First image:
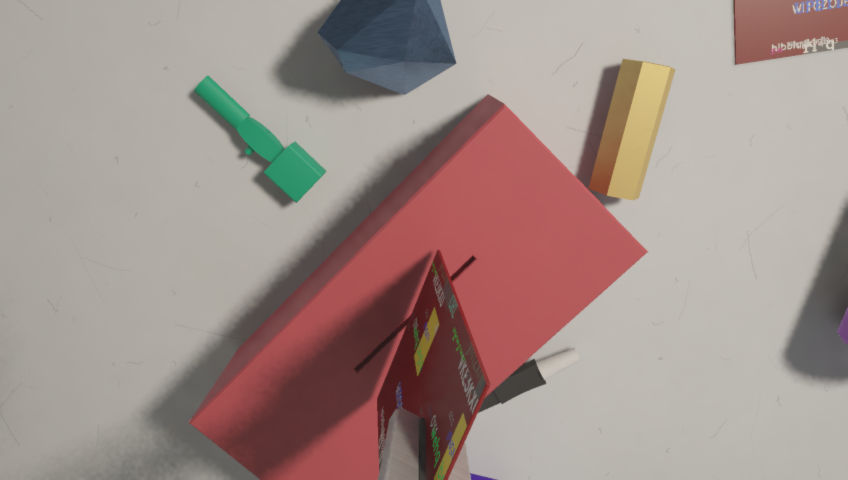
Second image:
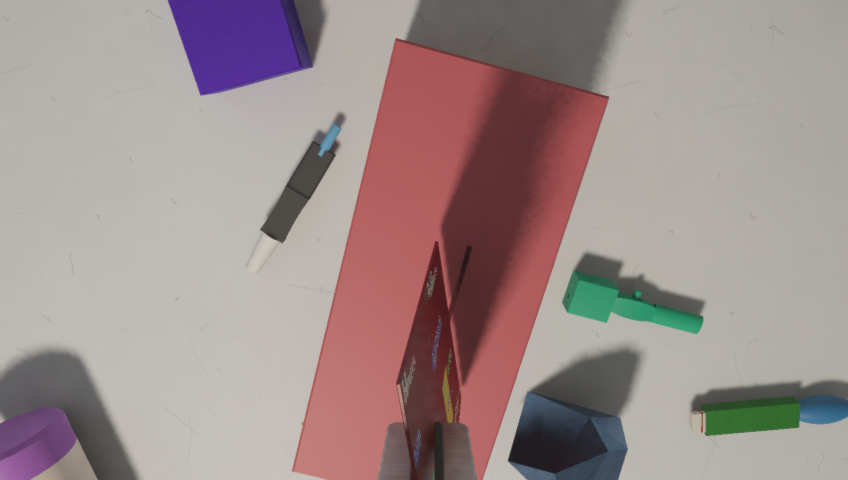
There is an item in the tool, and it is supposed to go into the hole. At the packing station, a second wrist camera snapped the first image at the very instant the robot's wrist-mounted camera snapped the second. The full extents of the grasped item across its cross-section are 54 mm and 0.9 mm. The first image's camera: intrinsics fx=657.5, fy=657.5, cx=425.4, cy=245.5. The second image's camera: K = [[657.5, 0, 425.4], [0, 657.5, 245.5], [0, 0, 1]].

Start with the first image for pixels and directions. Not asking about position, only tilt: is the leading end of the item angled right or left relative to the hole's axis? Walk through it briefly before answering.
Leading end at [407, 326]
50 mm back along its center line: [419, 407]
If it were straight, that would be at [400, 406]
The difference has a component of 19.6 px right
At about 4.1 px/mm, that's 19.6 / 4.1 = 4.8 mm
Its rear end leans asin(4.8 / 50) = 6° that way, so its leading end points left
Answer: left
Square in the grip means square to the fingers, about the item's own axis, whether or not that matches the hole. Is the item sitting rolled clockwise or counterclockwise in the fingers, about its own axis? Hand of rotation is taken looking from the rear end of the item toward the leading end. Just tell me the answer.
counterclockwise
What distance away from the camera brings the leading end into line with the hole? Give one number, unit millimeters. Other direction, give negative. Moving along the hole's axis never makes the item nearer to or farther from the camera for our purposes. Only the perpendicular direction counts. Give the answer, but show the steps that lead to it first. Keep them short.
The first image: leading end at [407, 326], hole at [413, 315]
The second image: leading end at [448, 321], hole at [446, 325]
Let g be the gap along the axis, d the offset away from the first image's camera, and s the offset to the right in the first image
s ≈ -1.6 mm
In the first image it looks 3.5 mm out along the axis: 0.37 g + 0.93 d + 0.01 s = 3.5
In the second image it looks -1.1 mm out along the axis: 0.39 g - 0.86 d + 0.34 s = -1.1
Solving: g = 3.7 mm, d = 2.3 mm
Answer: -2.3
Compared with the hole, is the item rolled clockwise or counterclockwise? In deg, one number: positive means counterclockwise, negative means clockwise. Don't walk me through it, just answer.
+23
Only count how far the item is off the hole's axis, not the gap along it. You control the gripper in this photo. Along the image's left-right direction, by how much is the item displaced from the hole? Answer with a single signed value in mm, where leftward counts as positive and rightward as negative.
+1.6 mm
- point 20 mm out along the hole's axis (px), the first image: [411, 341]
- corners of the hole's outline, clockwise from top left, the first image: [355, 367], [470, 257], [474, 261], [359, 370]
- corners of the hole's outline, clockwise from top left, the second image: [466, 248], [471, 249], [428, 397], [423, 396]
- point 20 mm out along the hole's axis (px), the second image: [448, 352]
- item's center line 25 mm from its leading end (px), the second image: [443, 359]
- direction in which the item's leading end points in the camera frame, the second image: [0.10, -0.31, 0.95]
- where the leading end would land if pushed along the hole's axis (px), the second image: [448, 317]
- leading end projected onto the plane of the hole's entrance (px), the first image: [407, 322]
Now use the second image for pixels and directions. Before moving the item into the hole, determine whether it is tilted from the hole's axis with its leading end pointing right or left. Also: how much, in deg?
right, 5°
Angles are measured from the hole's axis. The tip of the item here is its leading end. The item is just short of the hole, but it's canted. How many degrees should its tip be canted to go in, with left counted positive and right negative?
+5°
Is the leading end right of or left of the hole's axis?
right
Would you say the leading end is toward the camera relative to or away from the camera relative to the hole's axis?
toward
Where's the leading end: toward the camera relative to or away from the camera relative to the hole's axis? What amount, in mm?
toward, 2.8 mm
